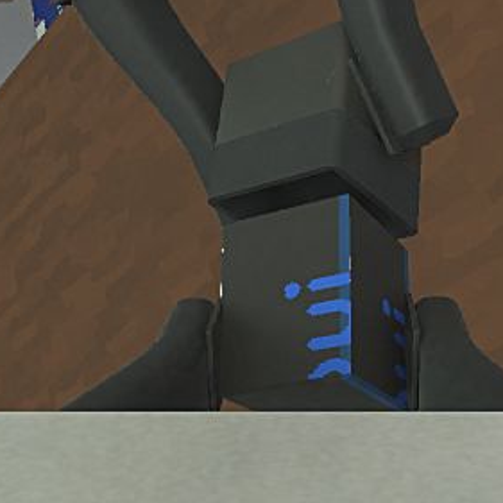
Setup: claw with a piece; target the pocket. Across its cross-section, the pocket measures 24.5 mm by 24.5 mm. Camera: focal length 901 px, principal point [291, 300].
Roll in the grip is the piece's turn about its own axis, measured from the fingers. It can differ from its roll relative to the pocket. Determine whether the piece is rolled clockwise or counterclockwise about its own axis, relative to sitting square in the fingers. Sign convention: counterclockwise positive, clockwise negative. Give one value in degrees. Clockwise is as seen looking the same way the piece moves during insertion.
+26
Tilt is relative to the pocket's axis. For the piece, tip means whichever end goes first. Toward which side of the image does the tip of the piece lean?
Left
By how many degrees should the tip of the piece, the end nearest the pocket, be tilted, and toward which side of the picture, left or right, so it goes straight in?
5° to the right
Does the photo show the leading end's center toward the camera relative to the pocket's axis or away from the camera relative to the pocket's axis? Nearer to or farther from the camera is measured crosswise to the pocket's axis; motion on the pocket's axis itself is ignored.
toward
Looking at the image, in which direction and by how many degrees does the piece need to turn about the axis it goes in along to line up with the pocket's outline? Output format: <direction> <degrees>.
counterclockwise 7
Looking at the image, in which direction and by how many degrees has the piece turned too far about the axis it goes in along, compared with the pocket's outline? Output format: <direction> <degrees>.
clockwise 7
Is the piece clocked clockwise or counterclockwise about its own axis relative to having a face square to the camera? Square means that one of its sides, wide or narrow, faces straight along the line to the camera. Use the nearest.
counterclockwise
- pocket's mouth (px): [313, 217]
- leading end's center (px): [318, 235]
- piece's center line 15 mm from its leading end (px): [317, 319]
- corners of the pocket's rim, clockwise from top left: [213, 202], [332, 169], [411, 232], [298, 256]
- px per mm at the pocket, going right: 5.8
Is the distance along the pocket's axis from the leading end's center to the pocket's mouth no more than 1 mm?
no
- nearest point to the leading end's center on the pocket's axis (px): [311, 239]
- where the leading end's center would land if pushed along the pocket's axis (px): [320, 213]
